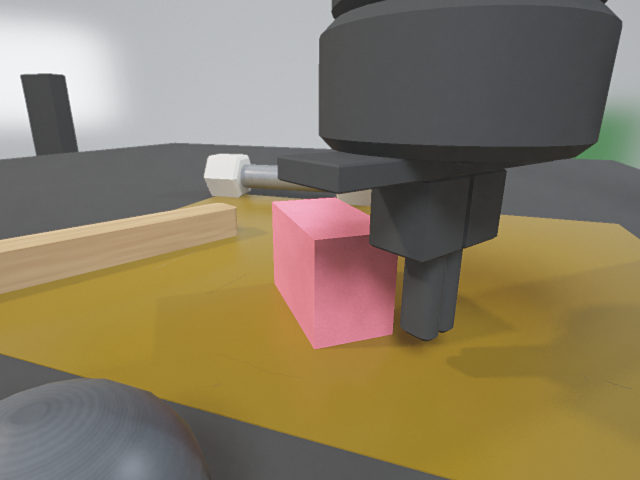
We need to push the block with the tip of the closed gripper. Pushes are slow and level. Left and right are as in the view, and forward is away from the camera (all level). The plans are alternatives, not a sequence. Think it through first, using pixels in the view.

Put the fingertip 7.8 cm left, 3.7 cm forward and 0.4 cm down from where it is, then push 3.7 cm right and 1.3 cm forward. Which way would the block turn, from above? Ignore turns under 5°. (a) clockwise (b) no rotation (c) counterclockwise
Center of mass: [326, 261]
Path: [224, 294] to [309, 282]
Looking along the push, its line passes 0.8 cm left of the center of mass.
Pushing on the left turns it clockwise.
Answer: a

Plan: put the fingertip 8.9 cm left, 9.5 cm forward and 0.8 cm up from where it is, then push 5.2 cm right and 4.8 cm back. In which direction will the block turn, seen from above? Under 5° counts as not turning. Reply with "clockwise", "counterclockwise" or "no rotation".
Center of mass: [326, 261]
Path: [226, 228] to [319, 259]
The line of the push goes through the center of mass.
That leaves almost no lever to turn it.
Answer: no rotation

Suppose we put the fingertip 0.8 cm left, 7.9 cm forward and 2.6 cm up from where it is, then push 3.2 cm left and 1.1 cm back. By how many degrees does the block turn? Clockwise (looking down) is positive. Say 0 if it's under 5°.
Center of mass: [326, 261]
Path: [375, 205] to [312, 210]
Looking along the push, its line passes 2.4 cm right of the center of mass.
Pushing on the right turns it counterclockwise.
Answer: -29

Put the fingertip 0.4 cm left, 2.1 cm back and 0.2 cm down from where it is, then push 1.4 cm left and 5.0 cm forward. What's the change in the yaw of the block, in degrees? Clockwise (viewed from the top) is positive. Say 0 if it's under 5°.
Center of mass: [326, 261]
Path: [430, 373] to [364, 297]
Looking along the push, its line passes 1.1 cm right of the center of mass.
Pushing on the right turns it counterclockwise.
Answer: -19

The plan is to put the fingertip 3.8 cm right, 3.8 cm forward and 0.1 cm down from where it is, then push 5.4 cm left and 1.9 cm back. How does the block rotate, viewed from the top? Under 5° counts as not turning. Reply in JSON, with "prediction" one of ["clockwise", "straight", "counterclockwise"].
Center of mass: [326, 261]
Path: [492, 288] to [372, 308]
Looking along the push, its line passes 3.0 cm left of the center of mass.
Pushing on the left turns it clockwise.
Answer: {"prediction": "clockwise"}
